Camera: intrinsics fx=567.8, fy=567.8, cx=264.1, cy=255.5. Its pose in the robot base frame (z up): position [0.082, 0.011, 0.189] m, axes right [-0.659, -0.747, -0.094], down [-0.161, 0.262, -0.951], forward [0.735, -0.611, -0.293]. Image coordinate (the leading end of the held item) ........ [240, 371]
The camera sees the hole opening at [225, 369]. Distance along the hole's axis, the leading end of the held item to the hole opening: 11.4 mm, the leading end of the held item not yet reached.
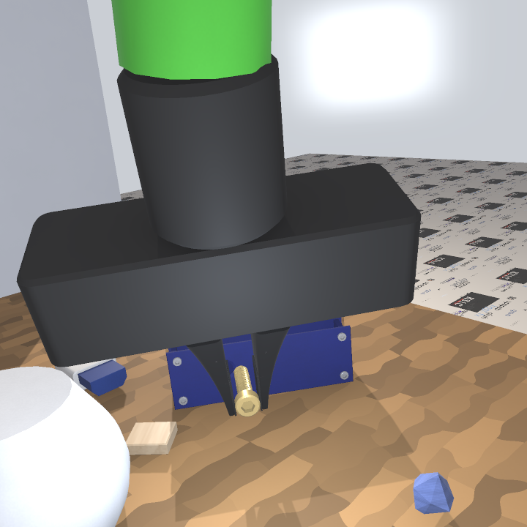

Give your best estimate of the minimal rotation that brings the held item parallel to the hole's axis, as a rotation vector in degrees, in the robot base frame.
[1, 1, 0]

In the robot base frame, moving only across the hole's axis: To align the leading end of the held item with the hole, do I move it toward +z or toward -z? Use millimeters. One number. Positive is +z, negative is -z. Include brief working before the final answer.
Move to the right ≈ -8.3 mm, along [-0.55, -0.83, 0.05]
Move further from the camera ≈ 2.9 mm, along [-0.03, -0.05, -1.00]
z: -8.3 × 0.05 + 2.9 × -1.0 = -3.3 mm
Final answer: -3.3

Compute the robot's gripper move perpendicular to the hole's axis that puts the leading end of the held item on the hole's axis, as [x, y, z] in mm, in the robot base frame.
[4.4, 6.8, -3.4]

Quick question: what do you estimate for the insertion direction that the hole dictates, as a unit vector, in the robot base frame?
[0.84, -0.55, 0.00]

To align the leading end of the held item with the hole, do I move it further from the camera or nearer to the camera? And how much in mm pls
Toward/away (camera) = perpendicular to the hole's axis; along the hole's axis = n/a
Further, 2.9 mm

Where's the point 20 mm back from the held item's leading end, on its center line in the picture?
[244, 391]

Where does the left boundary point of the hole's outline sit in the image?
[217, 371]

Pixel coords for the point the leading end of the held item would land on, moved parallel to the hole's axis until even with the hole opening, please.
[238, 362]
